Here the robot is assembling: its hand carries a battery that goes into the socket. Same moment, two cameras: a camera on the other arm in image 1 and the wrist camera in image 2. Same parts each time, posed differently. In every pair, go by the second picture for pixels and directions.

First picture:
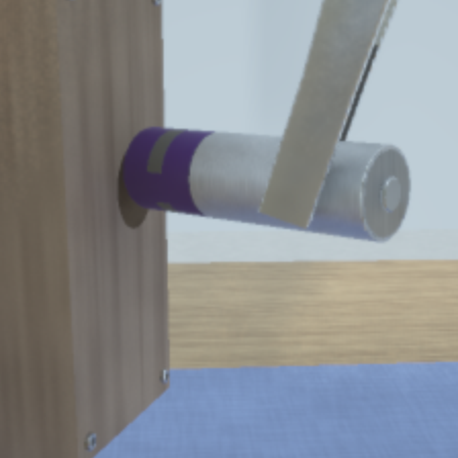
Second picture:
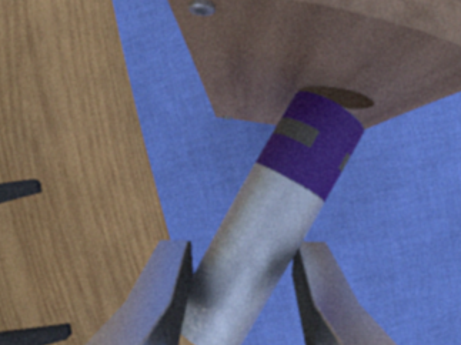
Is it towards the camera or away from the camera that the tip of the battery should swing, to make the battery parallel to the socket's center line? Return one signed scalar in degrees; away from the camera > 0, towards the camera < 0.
-5.4
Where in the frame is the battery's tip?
(330, 112)
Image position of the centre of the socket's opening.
(335, 98)
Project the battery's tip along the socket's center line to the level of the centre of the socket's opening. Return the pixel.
(332, 92)

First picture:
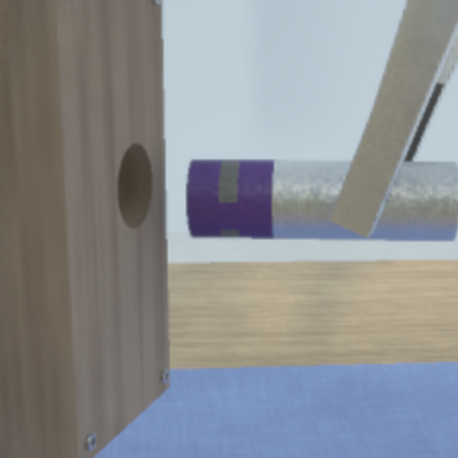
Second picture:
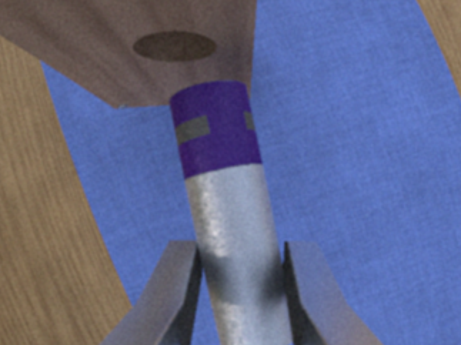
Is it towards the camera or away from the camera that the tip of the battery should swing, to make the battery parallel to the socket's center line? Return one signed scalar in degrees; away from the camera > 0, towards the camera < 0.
-2.3
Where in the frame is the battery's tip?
(207, 93)
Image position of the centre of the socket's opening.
(174, 47)
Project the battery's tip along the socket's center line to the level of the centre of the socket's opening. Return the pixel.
(208, 51)

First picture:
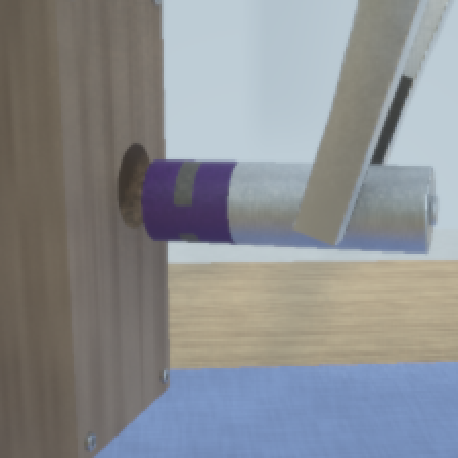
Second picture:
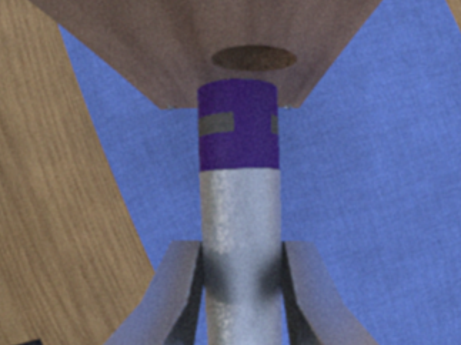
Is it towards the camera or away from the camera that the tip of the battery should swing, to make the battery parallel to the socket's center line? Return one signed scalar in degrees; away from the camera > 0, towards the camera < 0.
-1.1
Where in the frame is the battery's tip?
(237, 88)
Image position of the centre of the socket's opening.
(254, 59)
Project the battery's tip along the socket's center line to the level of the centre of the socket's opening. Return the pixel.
(237, 62)

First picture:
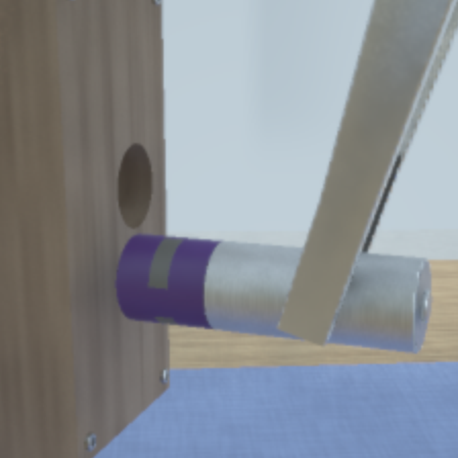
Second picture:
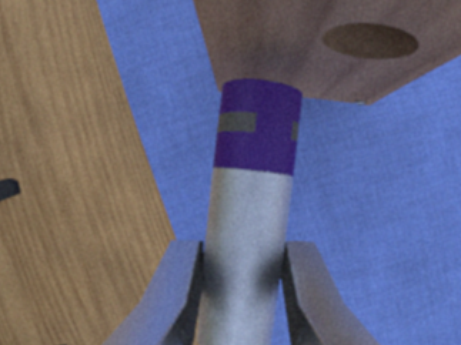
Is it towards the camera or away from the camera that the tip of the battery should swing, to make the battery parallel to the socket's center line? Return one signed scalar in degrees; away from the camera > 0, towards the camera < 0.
-0.6
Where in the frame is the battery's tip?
(262, 89)
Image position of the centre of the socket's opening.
(370, 42)
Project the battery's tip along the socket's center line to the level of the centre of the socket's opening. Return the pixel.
(264, 55)

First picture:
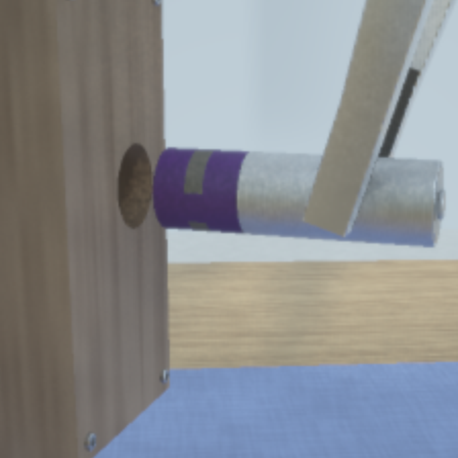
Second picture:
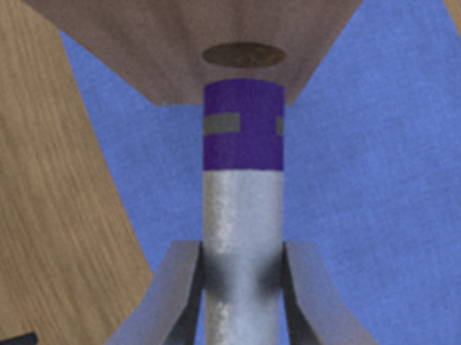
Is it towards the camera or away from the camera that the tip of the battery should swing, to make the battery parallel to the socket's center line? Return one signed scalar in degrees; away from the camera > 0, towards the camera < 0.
0.0
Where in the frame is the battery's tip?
(243, 87)
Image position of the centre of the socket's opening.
(244, 56)
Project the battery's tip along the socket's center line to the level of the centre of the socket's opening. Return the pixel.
(244, 56)

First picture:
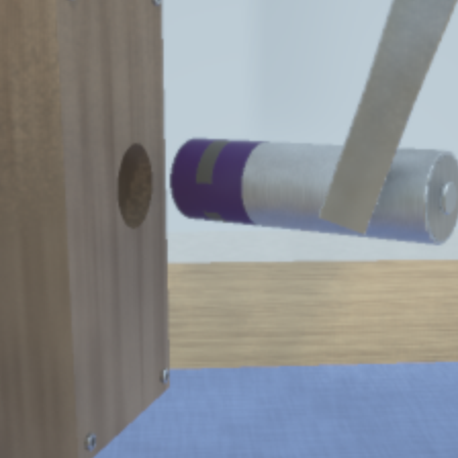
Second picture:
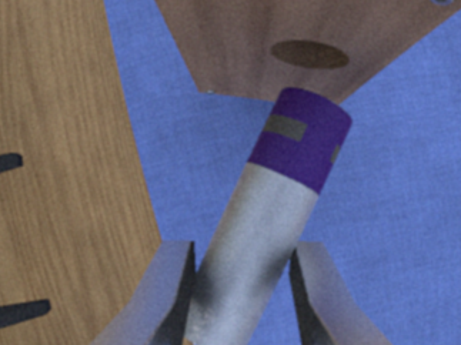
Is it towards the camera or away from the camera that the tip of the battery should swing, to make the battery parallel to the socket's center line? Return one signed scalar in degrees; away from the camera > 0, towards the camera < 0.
-4.4
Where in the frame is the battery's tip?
(317, 106)
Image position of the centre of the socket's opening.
(309, 55)
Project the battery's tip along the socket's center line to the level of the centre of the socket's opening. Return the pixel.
(323, 55)
